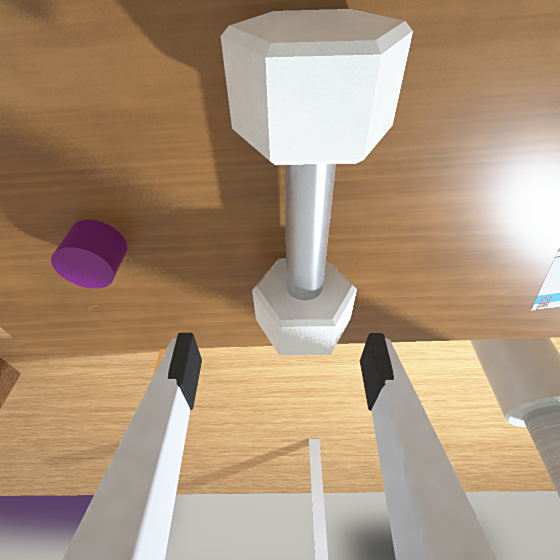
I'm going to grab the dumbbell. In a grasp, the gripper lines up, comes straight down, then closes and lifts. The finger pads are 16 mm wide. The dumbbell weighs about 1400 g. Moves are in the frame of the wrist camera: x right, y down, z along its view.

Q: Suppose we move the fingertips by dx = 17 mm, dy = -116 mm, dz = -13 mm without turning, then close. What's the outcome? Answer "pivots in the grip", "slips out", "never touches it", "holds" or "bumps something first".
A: bumps something first

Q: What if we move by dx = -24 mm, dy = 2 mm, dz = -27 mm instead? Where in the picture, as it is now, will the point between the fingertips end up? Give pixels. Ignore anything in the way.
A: (197, 373)

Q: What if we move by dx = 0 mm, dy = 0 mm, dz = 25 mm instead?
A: (280, 335)
